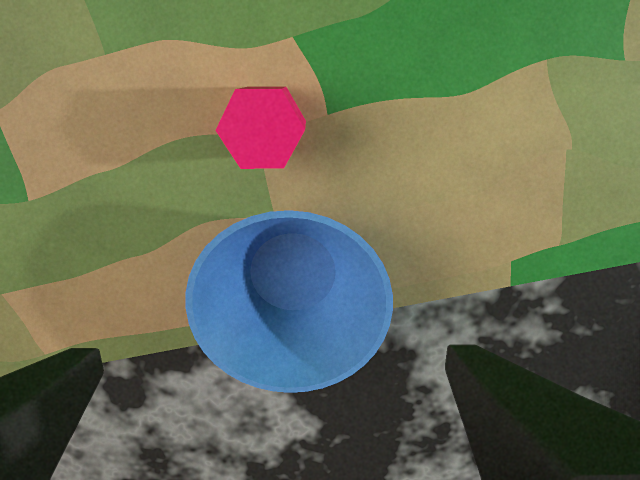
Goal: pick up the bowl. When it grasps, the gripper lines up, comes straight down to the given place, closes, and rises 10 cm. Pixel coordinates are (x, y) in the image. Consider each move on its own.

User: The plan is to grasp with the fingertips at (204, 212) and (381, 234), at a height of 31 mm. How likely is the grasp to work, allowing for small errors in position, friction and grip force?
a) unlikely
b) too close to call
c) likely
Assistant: a

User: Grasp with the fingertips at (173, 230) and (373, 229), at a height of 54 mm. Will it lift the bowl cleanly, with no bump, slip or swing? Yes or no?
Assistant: No
